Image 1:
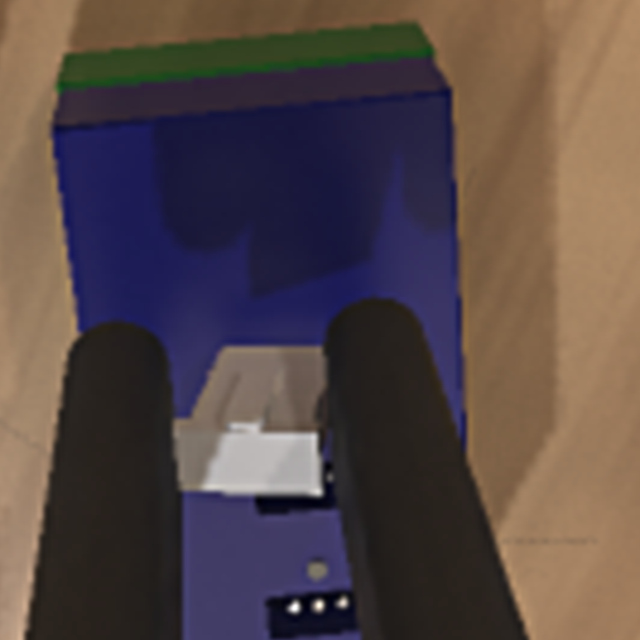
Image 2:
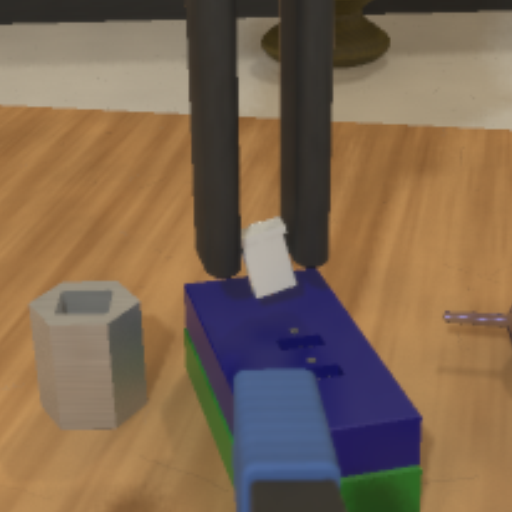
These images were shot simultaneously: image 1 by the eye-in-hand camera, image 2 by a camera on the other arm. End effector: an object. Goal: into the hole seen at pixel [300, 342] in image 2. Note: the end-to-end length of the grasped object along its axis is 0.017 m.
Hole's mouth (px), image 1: [309, 487]
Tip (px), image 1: [281, 370]
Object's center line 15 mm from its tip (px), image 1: [249, 452]
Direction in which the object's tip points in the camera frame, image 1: [0.17, -0.35, 0.92]
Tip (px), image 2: [274, 288]
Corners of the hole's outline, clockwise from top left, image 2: [275, 340], [319, 334], [326, 344], [281, 350]
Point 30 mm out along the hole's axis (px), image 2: [300, 224]
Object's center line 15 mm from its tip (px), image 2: [259, 234]
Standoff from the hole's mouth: 6.7 mm
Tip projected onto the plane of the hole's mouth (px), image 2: [274, 312]
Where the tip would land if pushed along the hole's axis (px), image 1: [277, 339]

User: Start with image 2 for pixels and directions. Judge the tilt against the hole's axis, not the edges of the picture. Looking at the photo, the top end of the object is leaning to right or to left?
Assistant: left

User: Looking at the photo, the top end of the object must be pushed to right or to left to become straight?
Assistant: right

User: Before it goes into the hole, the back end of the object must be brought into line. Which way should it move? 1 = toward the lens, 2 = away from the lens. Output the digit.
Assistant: 2

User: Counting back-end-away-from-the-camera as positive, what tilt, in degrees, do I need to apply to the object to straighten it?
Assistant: 3 degrees

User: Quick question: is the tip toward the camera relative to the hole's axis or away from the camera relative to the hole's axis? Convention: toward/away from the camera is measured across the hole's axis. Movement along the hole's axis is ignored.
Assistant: Away

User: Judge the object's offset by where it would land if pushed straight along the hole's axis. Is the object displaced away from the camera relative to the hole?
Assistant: Yes

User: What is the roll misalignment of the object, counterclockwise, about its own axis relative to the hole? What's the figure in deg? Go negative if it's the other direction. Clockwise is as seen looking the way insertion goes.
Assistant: 0

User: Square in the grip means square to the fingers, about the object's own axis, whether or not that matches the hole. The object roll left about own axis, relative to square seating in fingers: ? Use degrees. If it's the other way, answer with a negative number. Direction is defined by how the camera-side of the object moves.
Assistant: 0

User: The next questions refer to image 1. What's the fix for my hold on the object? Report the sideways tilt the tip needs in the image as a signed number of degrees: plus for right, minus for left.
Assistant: -13°

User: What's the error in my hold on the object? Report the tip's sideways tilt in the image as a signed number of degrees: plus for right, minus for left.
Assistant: 13°
